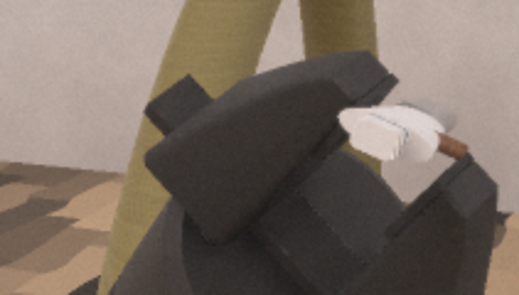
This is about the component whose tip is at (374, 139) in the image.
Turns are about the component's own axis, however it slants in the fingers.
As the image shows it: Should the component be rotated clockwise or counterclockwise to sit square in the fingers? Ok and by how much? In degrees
22.5 deg clockwise
